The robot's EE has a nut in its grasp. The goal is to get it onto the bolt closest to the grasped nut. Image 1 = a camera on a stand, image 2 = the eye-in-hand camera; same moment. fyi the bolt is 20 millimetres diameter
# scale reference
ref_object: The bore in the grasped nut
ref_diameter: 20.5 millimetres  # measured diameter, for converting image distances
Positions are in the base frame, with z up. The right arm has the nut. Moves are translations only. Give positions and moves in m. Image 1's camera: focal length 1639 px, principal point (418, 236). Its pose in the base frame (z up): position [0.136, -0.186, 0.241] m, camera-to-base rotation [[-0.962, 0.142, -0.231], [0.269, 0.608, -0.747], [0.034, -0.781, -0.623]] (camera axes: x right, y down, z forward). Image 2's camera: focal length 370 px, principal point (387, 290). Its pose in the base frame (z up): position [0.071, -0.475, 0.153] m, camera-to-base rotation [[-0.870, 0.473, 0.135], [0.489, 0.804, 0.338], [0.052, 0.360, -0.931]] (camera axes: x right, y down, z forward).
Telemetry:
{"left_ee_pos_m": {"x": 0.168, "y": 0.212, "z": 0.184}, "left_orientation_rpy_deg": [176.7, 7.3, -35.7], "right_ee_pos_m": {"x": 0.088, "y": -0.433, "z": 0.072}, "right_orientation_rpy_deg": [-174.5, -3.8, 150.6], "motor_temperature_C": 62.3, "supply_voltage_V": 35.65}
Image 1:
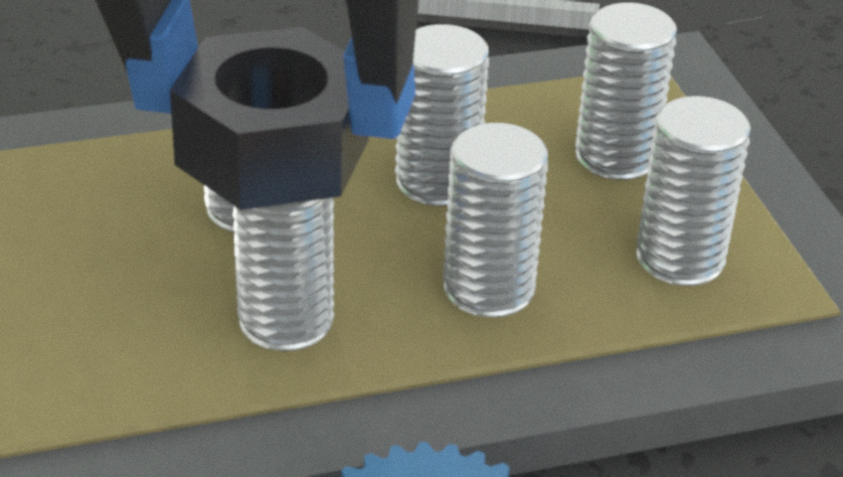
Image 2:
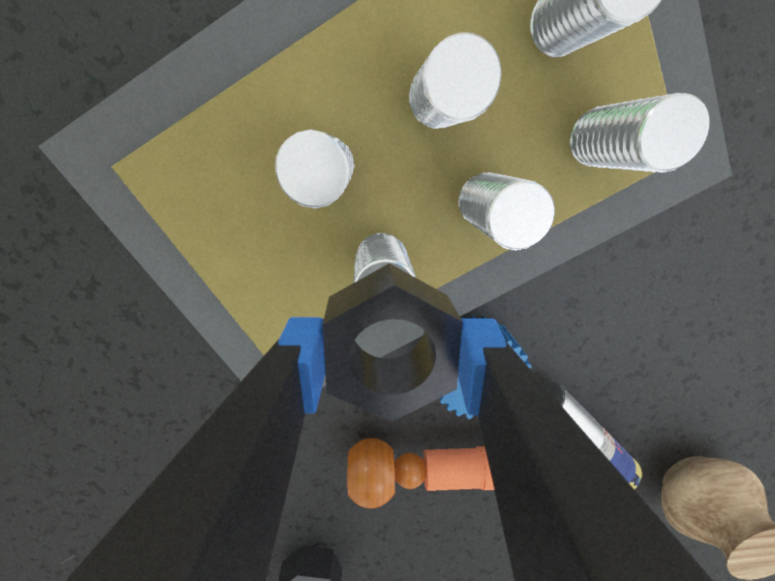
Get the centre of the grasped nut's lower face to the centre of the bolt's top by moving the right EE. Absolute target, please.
{"x": 0.085, "y": -0.439, "z": 0.062}

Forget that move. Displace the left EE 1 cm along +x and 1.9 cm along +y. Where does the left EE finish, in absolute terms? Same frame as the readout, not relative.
{"x": 0.178, "y": 0.231, "z": 0.184}

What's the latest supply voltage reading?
35.65 V
